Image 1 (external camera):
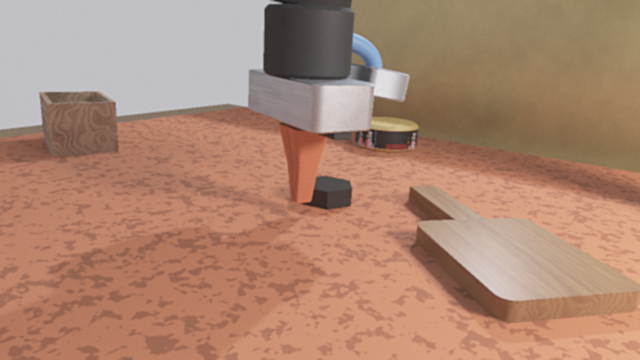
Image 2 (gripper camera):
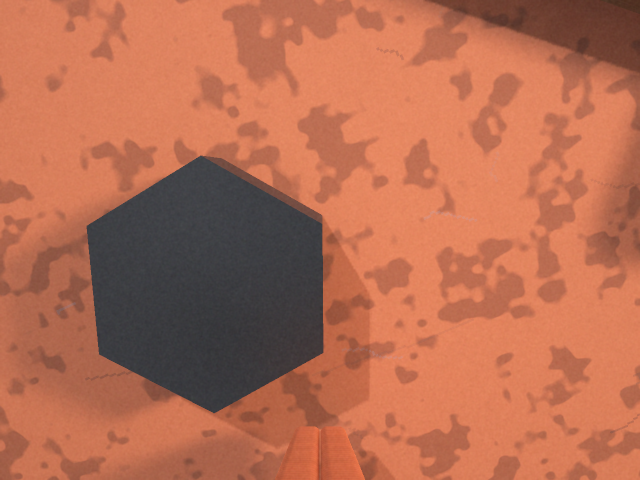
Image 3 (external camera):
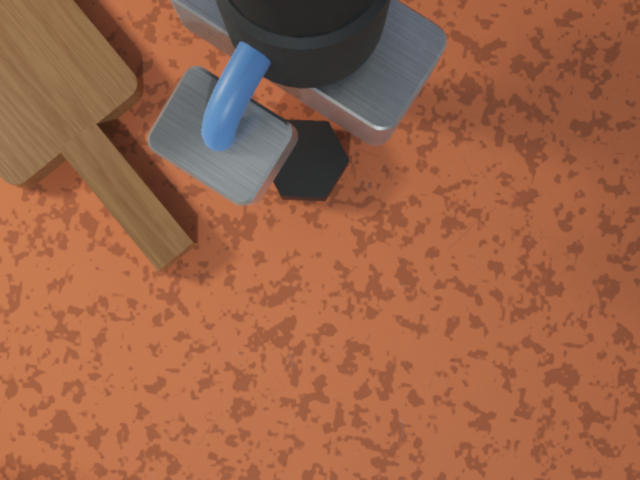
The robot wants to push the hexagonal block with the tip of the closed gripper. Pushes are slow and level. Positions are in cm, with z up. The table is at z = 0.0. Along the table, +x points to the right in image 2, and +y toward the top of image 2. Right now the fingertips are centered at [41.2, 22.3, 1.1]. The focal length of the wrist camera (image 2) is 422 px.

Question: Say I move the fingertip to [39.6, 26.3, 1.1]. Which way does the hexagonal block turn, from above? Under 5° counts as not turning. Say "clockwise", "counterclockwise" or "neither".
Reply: counterclockwise

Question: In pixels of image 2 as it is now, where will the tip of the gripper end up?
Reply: [241, 278]

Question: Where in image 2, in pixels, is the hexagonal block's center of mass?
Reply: [218, 280]

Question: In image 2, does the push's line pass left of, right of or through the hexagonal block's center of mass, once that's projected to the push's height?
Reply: Right of it
